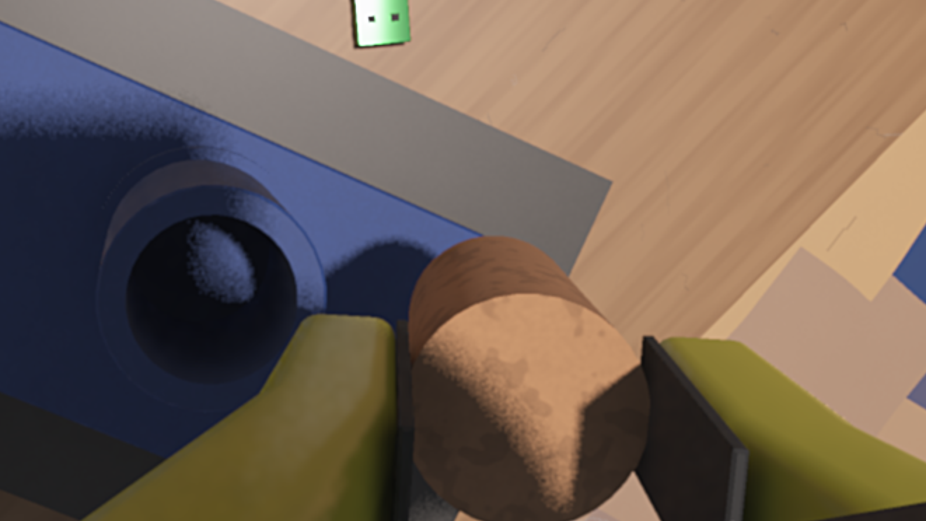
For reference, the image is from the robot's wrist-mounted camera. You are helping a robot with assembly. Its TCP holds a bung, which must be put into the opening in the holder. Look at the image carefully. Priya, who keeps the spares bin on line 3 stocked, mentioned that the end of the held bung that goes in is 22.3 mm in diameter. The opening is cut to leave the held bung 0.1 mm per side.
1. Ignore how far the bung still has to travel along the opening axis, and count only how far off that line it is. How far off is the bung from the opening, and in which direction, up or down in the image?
1.5 mm down
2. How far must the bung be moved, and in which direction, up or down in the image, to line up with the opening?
1.5 mm up
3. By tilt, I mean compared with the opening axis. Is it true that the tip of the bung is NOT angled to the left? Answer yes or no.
yes
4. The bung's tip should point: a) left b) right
a
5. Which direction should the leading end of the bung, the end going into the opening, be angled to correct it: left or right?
left
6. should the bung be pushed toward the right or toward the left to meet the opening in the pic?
toward the left
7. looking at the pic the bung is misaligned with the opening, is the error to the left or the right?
to the right
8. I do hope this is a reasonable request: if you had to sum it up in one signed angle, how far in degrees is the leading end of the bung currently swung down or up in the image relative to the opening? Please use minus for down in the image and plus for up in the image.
+2°
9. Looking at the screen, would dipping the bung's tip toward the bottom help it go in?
Yes
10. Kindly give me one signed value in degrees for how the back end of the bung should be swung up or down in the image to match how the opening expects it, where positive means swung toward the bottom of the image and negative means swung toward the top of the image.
-2°
